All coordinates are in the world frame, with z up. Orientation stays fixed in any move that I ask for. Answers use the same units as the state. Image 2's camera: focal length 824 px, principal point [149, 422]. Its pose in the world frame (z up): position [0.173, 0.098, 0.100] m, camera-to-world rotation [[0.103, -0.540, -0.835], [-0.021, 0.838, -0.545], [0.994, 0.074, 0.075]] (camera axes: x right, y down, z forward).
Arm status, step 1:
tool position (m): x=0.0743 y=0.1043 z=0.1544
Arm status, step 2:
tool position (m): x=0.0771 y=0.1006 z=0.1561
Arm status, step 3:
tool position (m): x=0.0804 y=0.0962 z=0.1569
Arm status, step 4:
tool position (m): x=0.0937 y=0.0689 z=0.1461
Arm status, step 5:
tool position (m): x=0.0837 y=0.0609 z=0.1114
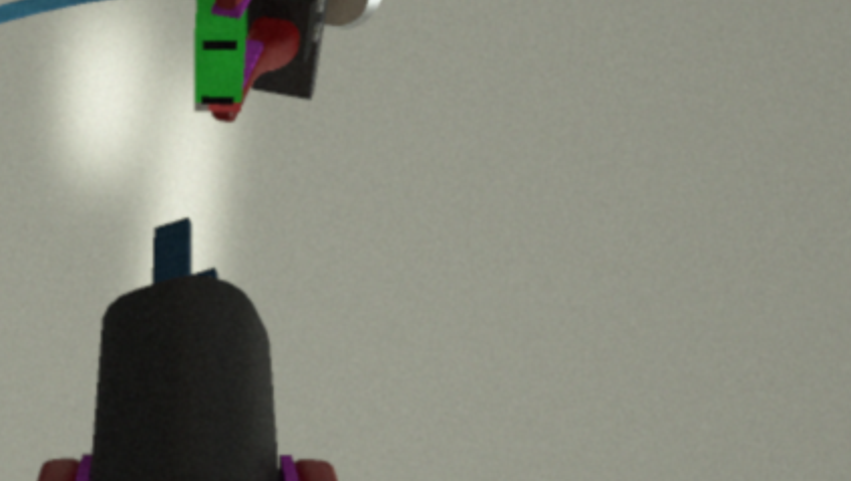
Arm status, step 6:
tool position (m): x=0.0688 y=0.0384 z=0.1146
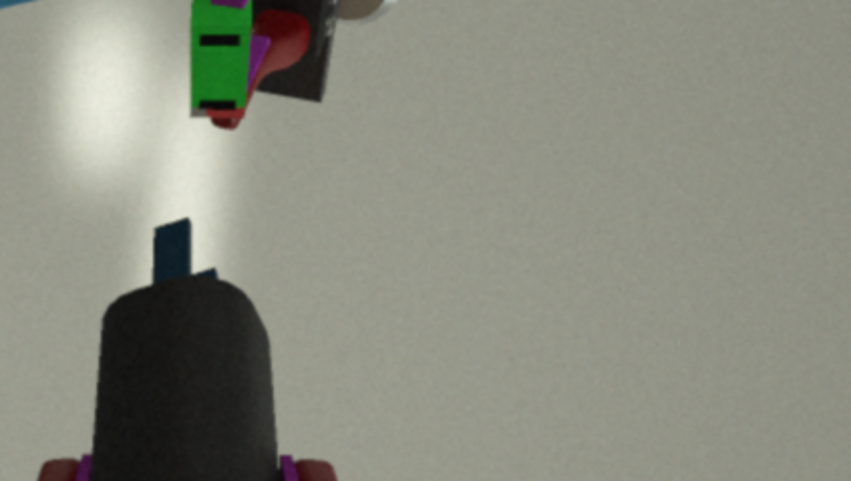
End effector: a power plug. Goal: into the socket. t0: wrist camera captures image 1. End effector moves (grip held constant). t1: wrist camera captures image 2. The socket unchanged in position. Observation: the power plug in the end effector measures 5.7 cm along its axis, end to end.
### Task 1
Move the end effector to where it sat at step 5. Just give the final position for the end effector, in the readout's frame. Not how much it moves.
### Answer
x=0.0837 y=0.0609 z=0.1114
